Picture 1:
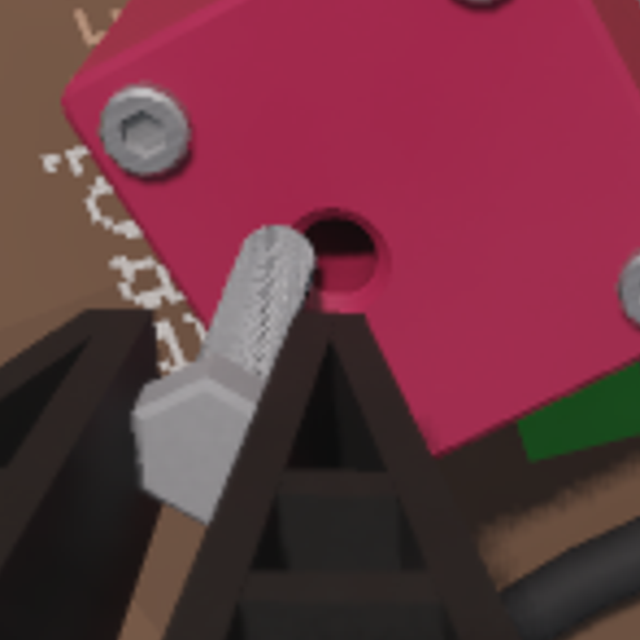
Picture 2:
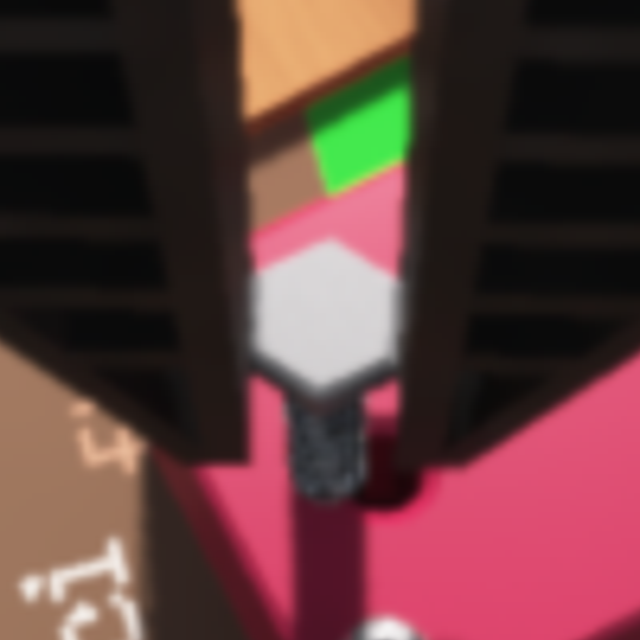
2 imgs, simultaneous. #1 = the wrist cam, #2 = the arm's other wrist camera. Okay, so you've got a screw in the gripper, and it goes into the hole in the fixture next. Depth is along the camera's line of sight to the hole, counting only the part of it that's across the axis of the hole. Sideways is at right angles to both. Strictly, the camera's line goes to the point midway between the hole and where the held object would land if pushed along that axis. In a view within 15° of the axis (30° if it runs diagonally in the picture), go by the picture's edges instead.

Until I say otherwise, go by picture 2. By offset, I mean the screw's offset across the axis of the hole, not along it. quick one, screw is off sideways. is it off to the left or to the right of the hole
to the left
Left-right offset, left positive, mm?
4.4 mm
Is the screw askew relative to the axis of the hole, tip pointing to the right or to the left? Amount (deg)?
0°
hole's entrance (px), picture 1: (335, 261)
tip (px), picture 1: (278, 259)
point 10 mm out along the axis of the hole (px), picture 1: (320, 311)
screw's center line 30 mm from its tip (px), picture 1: (217, 428)
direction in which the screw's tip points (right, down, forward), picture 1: [-0.03, -0.45, 0.89]
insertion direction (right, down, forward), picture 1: [-0.03, -0.45, 0.89]
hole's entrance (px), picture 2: (384, 468)
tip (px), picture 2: (325, 465)
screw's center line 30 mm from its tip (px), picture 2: (325, 338)
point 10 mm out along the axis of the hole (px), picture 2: (386, 430)
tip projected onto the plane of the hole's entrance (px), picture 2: (325, 465)
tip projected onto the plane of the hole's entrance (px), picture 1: (279, 258)
